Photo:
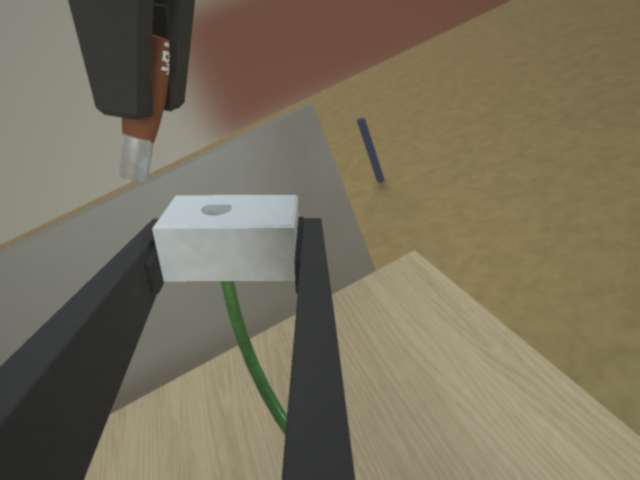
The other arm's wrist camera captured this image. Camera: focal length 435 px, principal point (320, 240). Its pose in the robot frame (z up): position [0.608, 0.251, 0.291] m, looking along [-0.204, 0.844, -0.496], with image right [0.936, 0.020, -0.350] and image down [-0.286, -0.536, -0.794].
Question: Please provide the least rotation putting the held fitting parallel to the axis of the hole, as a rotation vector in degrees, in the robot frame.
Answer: [6, -18, -1]
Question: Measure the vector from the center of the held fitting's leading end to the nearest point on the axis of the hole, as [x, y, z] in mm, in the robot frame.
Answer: [21.1, 0.8, -7.8]
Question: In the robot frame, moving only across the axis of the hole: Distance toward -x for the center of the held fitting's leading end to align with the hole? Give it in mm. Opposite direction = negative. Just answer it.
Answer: -21.1
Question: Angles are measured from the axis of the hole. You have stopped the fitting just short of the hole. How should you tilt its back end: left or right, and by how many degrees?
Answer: Left, 19°
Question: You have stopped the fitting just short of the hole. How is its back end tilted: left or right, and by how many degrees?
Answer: Right, 19°
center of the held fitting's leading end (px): (132, 175)
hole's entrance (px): (216, 208)
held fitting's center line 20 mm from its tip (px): (143, 106)
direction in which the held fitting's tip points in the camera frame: [-0.30, 0.87, 0.39]
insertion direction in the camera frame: [0.00, 0.87, 0.49]
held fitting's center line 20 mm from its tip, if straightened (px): (116, 104)
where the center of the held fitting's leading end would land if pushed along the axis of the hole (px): (140, 209)
